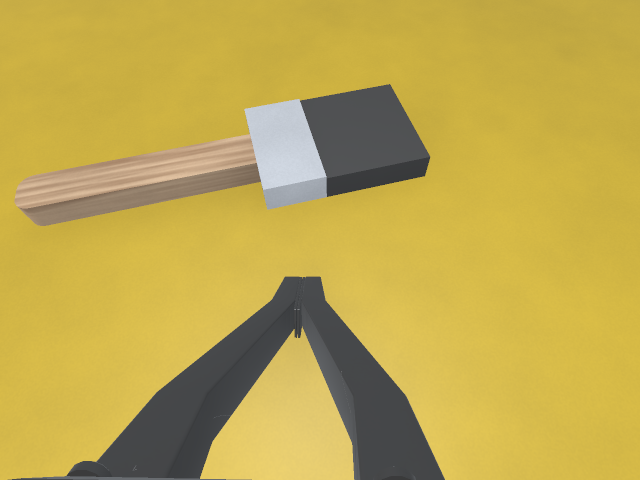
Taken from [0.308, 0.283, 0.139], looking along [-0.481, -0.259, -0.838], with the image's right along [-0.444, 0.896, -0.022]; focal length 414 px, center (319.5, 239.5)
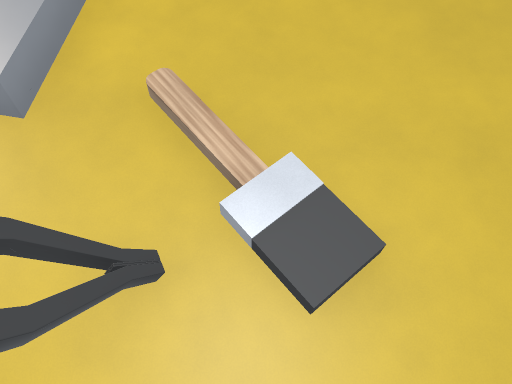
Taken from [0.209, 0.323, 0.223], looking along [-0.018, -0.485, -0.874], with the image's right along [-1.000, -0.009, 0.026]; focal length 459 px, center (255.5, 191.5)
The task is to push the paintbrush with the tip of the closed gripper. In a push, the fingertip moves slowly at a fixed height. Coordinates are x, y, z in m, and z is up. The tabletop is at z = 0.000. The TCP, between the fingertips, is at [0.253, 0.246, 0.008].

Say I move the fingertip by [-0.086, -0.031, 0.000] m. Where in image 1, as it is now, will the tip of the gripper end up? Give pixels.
[329, 114]

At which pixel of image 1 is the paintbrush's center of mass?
[265, 155]

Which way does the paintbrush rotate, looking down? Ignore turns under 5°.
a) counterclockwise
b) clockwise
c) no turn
a

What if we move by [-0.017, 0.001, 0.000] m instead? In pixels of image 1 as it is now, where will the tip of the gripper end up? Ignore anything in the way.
[327, 253]
